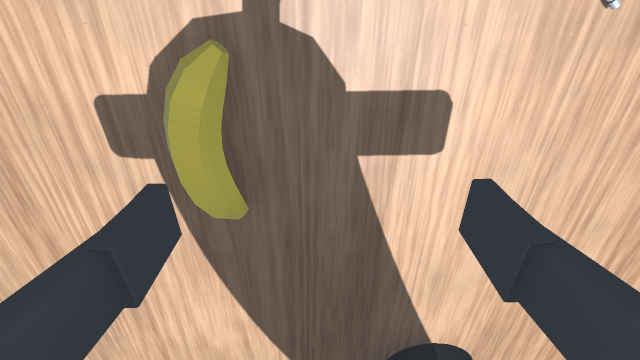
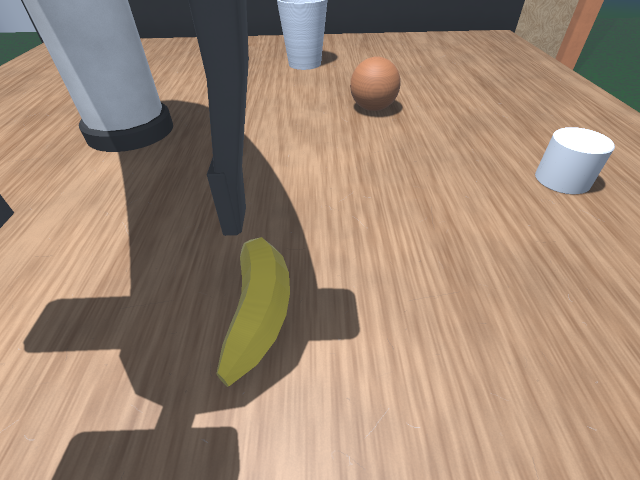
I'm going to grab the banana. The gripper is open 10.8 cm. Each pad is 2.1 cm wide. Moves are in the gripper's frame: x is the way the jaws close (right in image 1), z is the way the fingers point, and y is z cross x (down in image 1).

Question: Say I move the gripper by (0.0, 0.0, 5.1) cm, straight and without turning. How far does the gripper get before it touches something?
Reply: About 4.5 cm
